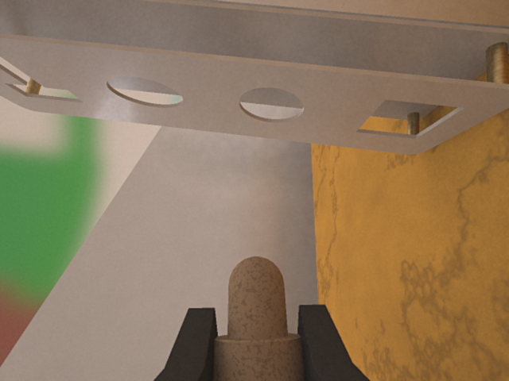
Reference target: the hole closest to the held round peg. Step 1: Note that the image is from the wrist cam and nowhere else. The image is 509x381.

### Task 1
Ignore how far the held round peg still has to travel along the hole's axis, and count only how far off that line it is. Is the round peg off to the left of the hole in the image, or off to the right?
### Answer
It's off to the right.
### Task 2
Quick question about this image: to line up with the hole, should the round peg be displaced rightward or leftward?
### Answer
It should be displaced leftward.
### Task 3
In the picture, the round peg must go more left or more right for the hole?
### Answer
More left
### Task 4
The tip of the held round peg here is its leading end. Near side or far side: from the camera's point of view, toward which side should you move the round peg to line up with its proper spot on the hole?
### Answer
Near side
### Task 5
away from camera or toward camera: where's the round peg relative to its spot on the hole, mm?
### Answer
away from camera, 15 mm
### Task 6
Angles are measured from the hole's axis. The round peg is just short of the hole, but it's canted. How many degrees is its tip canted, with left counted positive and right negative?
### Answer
+9°
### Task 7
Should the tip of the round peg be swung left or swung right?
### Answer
It should be swung right.
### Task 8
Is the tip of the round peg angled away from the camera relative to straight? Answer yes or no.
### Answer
yes
